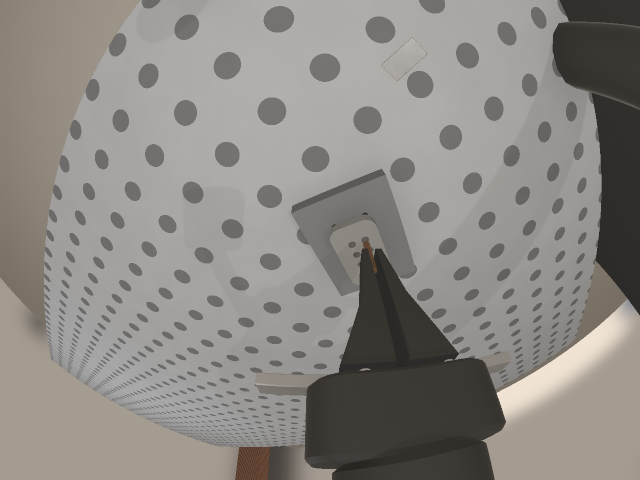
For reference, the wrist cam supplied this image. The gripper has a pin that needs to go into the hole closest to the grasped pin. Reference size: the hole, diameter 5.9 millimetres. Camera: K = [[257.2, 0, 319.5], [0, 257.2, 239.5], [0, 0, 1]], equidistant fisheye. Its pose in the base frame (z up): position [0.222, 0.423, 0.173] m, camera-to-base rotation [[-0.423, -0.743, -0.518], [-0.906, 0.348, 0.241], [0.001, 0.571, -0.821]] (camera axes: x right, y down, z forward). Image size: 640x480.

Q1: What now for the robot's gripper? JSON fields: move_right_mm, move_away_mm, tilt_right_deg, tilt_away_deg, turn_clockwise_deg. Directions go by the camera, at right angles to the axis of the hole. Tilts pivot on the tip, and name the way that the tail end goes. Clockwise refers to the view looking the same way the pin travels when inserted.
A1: {"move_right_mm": 0.0, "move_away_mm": 0.1, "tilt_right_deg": 0, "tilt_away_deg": 0, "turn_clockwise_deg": 0}
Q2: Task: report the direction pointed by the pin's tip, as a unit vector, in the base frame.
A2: [-0.01, 0.00, -1.00]
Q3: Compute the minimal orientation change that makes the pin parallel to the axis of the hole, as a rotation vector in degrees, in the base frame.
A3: [0, 0, 0]
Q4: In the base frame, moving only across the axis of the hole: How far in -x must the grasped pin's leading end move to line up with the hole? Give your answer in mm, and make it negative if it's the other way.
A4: 0.1
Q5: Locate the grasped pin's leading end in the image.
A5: (365, 242)
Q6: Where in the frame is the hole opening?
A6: (365, 239)
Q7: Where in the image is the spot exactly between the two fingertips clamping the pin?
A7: (370, 255)
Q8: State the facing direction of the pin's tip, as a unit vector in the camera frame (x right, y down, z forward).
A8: [0.00, -0.57, 0.82]
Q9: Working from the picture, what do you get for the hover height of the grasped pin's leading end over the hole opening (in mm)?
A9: 3.0 mm
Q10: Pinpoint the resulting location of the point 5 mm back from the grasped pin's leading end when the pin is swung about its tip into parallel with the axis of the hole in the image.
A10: (366, 246)
